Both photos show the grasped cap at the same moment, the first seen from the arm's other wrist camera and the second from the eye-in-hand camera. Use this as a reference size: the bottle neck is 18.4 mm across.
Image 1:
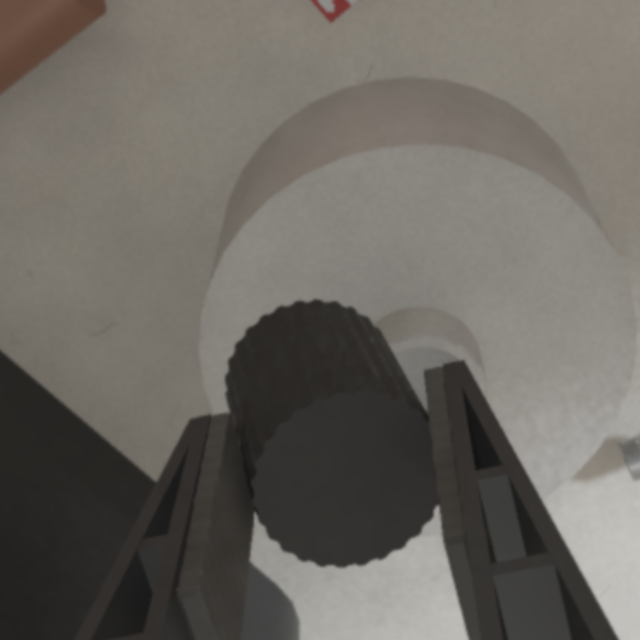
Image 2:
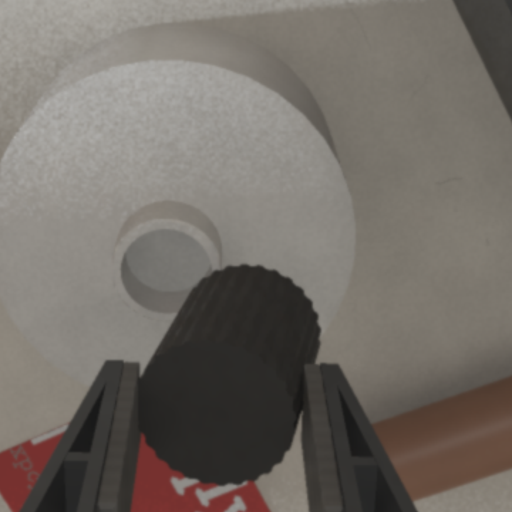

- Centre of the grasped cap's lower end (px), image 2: [250, 329]
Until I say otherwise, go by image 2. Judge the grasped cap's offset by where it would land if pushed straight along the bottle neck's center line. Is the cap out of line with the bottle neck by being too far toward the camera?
No
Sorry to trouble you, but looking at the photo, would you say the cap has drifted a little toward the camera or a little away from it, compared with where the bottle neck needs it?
away
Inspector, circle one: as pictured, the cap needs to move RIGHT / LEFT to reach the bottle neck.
Left
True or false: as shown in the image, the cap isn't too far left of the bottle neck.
True
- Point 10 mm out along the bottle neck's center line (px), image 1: [426, 431]
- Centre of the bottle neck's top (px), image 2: [166, 271]
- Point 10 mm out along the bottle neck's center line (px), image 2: [162, 296]
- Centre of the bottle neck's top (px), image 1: [421, 394]
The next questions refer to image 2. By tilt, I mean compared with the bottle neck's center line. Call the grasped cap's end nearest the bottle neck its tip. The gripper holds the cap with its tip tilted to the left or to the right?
The tip is tilted to the right.
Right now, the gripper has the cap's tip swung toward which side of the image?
Right
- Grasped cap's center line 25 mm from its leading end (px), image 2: [218, 404]
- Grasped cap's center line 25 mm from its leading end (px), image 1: [345, 468]
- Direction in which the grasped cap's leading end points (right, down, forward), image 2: [0.21, -0.34, 0.92]
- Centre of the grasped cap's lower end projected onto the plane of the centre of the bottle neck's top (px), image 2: [250, 318]
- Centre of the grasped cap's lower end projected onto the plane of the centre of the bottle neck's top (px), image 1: [310, 364]
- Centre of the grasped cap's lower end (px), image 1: [309, 378]
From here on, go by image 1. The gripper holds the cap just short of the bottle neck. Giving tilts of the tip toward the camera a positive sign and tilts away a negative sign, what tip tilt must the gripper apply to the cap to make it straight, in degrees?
+2.3°
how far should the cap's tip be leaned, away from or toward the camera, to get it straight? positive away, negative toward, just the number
-2.3°
